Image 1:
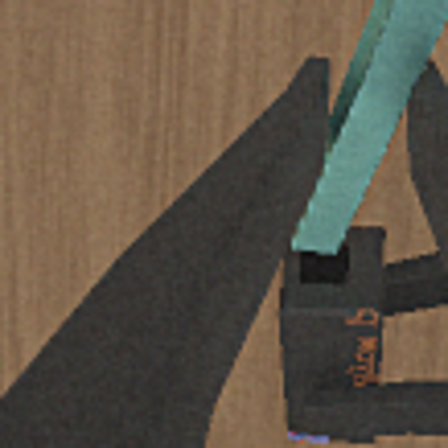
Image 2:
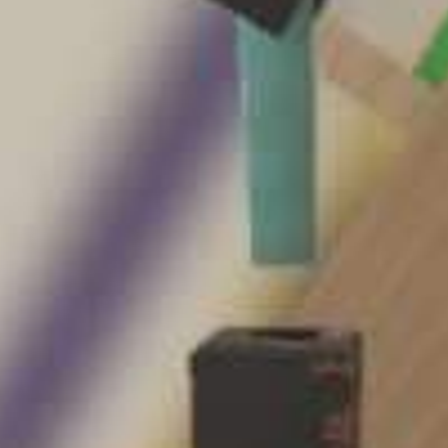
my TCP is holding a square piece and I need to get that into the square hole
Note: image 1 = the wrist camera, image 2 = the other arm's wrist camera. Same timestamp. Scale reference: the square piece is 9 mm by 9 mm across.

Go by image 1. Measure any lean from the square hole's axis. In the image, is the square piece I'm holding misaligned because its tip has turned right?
No

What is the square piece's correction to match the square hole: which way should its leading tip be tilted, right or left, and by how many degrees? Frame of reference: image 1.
Right, 16 degrees

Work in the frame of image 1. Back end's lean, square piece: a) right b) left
a

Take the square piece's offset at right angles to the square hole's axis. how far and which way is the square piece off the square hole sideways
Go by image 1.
2.0 mm left
